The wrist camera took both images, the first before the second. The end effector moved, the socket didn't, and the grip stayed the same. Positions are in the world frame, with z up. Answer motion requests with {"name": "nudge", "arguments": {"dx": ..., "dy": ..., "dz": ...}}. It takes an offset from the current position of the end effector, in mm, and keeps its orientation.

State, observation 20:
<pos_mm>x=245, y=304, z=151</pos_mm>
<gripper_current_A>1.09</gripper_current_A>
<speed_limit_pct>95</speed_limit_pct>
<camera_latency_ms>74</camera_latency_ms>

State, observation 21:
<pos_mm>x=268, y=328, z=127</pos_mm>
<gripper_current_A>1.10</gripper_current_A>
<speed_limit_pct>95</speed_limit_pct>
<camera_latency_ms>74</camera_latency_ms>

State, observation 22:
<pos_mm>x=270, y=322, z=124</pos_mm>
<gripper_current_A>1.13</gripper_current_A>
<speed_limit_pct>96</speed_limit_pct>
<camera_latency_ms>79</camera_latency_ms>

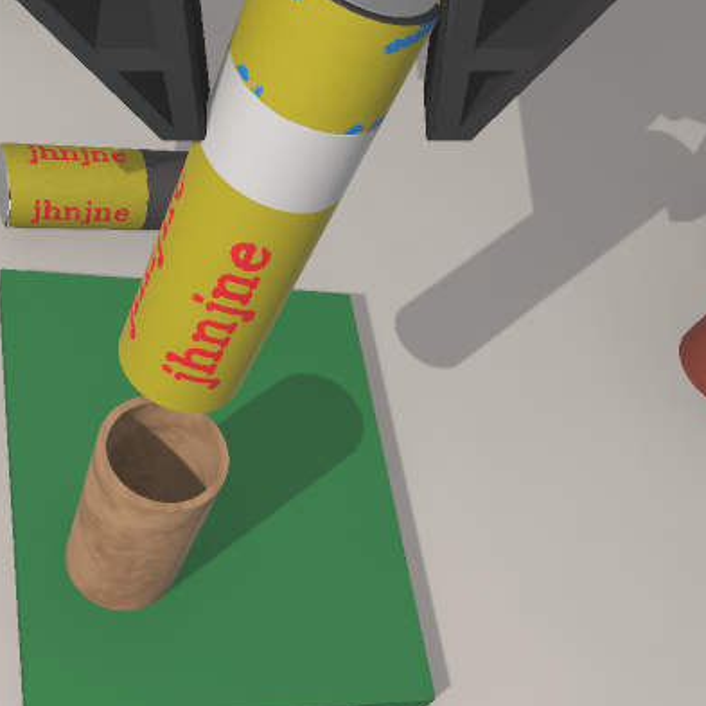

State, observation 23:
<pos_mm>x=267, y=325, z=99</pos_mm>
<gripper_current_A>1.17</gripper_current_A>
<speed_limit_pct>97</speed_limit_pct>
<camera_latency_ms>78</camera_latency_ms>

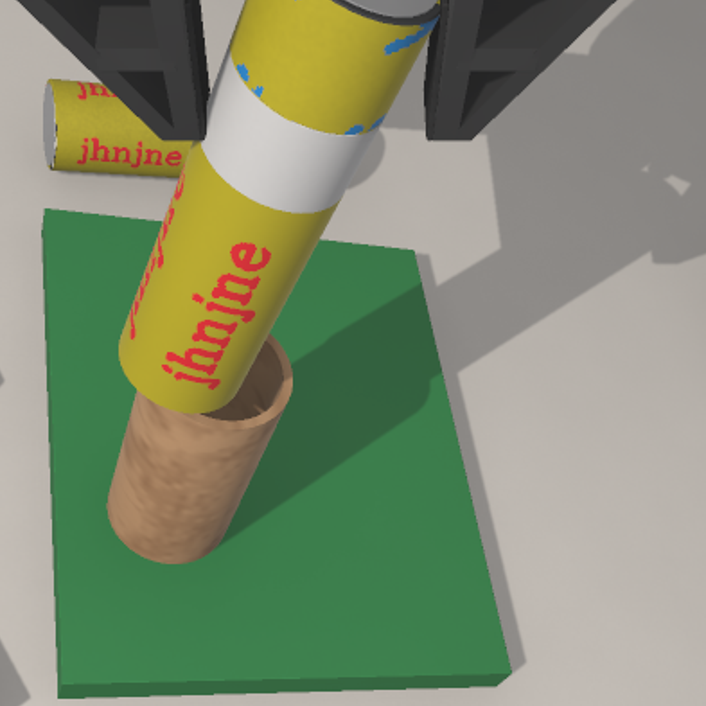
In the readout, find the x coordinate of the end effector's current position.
267 mm
